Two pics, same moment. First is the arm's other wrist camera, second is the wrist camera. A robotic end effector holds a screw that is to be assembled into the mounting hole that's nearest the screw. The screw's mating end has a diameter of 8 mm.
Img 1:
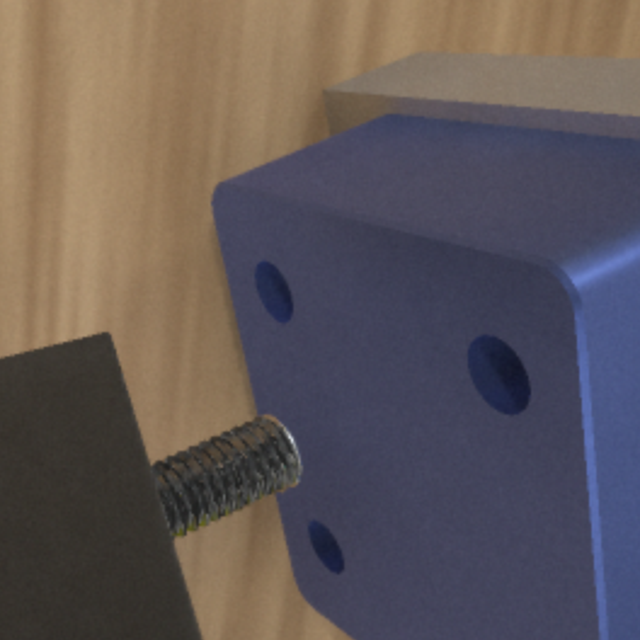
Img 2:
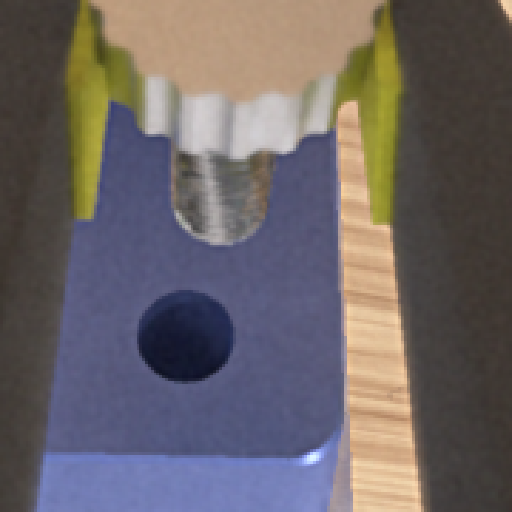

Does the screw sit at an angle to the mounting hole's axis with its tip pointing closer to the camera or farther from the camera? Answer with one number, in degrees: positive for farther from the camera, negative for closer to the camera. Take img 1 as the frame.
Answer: 1.3

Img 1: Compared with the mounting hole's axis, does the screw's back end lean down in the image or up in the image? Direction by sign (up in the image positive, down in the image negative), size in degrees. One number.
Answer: 1.6

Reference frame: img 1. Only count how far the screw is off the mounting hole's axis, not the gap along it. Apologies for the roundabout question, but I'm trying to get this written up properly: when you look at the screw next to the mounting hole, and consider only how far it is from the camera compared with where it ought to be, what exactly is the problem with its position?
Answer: It's too close to the camera

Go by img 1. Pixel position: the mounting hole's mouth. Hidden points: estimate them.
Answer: (497, 375)

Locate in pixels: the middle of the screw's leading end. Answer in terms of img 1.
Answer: (280, 449)

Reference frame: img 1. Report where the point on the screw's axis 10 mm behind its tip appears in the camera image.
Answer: (194, 487)

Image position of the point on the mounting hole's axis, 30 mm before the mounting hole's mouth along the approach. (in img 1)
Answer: (261, 491)

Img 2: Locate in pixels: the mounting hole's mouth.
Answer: (185, 335)

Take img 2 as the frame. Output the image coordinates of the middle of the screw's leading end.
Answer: (220, 201)

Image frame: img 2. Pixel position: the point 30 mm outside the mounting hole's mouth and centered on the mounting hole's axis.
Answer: (178, 184)

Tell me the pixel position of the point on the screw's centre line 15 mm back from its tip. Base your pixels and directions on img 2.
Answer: (227, 105)

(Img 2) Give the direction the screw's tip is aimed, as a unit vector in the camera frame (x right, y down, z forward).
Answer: [-0.01, 0.59, 0.81]

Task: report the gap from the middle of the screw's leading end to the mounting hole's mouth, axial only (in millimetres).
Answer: 26.8

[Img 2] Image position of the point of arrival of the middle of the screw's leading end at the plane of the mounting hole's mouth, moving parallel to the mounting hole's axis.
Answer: (220, 334)

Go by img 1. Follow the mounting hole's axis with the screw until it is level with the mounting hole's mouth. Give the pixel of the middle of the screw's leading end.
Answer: (493, 347)

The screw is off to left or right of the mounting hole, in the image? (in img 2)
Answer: Right

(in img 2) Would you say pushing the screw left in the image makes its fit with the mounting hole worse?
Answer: No
